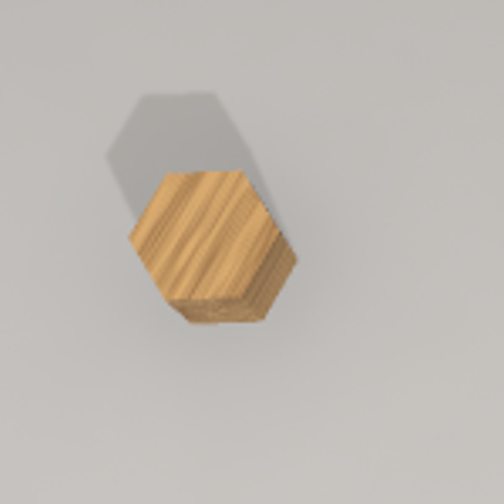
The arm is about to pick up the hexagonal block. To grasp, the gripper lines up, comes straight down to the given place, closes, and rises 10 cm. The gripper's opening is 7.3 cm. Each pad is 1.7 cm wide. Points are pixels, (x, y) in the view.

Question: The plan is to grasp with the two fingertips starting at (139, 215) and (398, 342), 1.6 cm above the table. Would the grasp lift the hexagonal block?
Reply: Yes
